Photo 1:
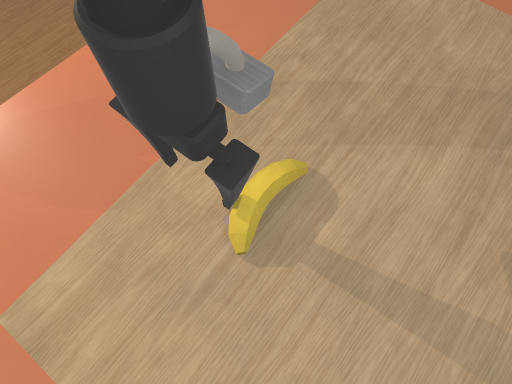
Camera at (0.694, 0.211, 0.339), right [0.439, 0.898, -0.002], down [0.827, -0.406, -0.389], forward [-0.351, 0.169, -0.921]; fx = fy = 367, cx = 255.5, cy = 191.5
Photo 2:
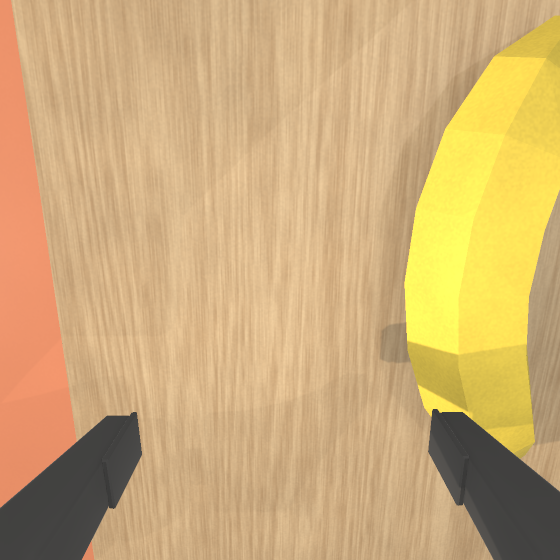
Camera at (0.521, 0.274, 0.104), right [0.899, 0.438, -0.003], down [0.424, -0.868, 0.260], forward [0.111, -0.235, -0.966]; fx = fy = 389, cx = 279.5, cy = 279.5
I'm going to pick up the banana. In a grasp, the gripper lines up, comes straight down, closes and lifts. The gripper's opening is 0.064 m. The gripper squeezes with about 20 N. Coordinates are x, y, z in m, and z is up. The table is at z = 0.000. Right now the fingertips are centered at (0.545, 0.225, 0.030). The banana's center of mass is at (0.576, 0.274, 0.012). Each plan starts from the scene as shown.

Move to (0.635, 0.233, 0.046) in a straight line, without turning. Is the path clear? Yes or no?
Yes

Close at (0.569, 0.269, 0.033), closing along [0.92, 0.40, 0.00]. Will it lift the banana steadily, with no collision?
No

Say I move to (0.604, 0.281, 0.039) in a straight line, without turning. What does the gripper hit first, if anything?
Nothing

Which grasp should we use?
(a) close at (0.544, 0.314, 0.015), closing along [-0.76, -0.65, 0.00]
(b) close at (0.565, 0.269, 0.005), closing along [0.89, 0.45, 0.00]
(b)

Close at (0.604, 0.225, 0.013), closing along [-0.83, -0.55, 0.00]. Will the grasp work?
No

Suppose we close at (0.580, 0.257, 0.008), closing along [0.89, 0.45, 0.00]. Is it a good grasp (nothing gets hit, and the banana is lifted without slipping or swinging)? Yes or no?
Yes

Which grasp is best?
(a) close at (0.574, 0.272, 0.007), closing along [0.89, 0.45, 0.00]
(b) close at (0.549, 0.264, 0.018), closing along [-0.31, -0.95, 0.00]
(a)

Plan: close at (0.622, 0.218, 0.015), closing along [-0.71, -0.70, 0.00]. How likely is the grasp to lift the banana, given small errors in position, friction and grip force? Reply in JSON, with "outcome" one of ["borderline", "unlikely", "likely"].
{"outcome": "unlikely"}
